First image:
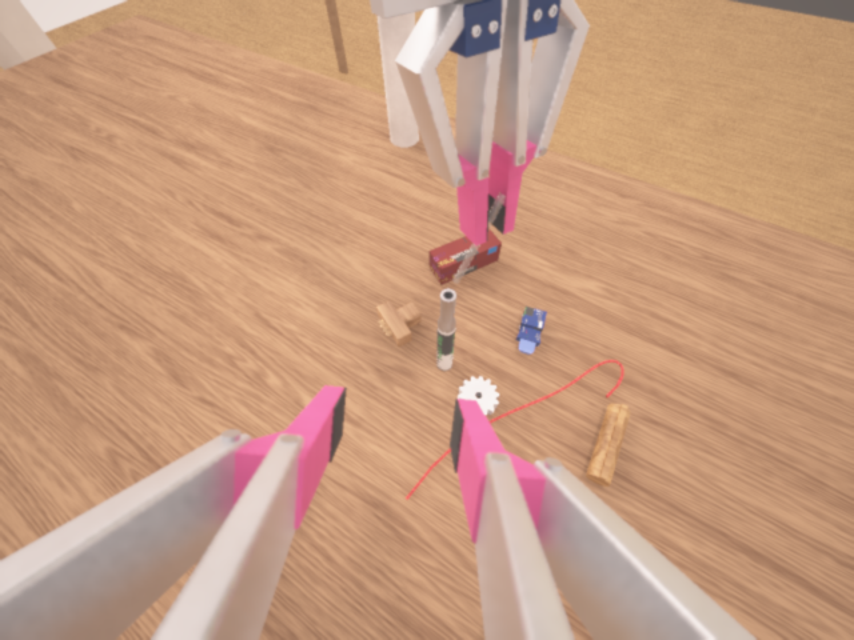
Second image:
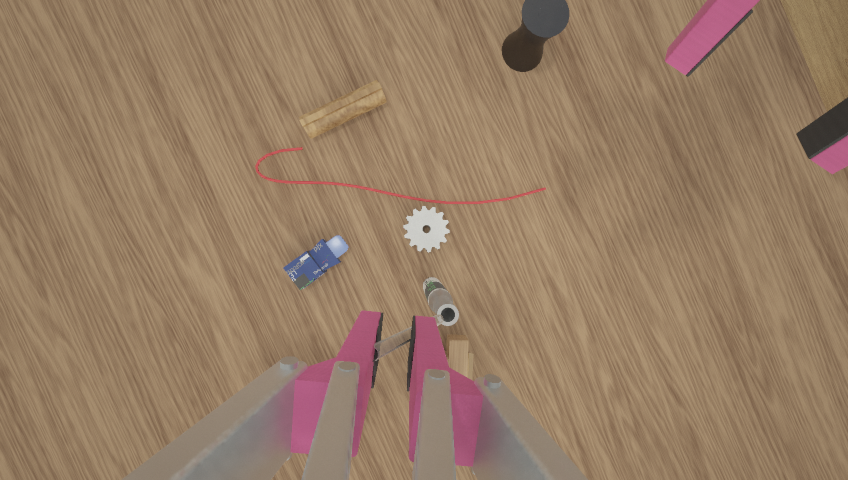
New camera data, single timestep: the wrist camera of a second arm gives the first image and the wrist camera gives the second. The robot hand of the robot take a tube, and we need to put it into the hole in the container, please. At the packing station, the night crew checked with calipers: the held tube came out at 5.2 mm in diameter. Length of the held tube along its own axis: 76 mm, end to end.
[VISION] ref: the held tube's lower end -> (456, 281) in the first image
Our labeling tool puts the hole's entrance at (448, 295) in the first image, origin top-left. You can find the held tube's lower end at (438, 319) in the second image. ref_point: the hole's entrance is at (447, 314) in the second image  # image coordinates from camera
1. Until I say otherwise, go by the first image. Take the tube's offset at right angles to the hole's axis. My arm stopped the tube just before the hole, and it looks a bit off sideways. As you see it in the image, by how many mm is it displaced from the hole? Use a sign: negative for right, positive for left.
-5.3 mm

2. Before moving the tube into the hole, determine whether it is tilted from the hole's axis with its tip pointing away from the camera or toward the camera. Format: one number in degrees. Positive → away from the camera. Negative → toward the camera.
-11.5

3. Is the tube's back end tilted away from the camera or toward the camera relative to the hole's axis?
Away

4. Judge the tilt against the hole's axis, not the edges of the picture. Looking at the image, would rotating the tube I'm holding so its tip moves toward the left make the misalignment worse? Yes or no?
Yes

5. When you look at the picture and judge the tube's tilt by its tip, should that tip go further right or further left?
The tip should go further right.

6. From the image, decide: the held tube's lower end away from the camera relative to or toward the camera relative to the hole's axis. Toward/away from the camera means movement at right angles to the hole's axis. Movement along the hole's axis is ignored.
Away

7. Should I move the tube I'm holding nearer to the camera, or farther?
I should move it nearer.
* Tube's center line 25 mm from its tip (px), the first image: (469, 256)
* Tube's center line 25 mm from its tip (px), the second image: (423, 327)
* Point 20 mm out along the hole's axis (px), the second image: (452, 322)
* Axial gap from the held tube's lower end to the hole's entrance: 14.2 mm
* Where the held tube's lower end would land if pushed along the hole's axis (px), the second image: (436, 313)
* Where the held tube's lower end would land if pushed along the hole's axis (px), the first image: (455, 292)

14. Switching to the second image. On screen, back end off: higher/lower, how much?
Higher, 3.2°

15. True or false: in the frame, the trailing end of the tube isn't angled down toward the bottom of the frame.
True
